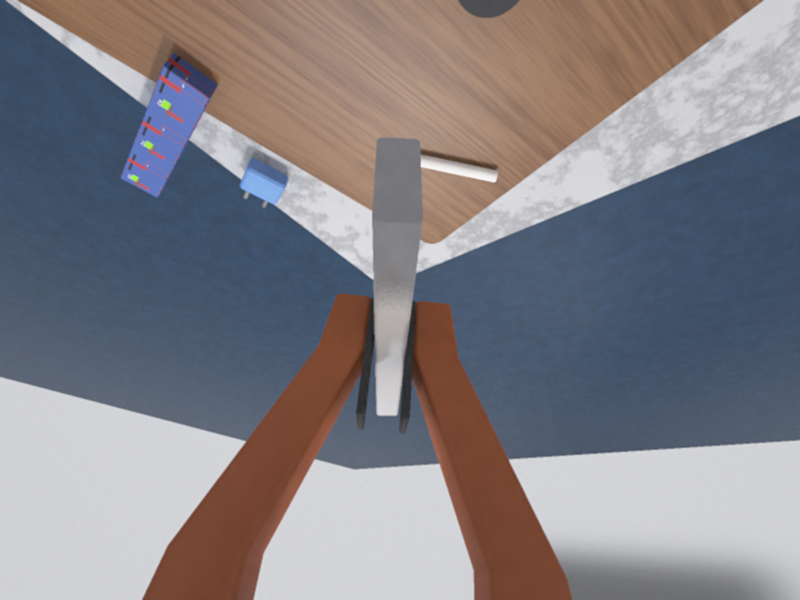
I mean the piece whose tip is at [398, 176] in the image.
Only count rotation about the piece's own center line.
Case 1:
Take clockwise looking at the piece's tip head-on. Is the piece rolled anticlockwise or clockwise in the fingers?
Anticlockwise
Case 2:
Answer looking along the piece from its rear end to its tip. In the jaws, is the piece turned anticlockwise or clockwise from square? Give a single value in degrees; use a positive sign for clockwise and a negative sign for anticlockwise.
3.7
